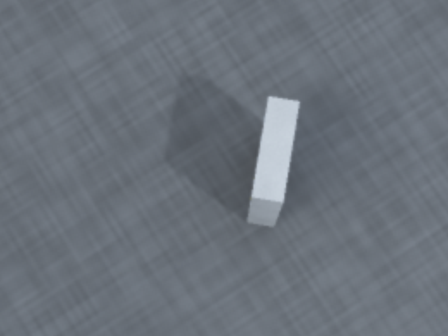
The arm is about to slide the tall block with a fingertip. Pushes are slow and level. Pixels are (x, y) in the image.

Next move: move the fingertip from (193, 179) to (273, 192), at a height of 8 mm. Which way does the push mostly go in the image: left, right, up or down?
right

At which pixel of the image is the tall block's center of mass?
(271, 166)

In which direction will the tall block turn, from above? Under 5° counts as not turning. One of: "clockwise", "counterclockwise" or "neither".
counterclockwise
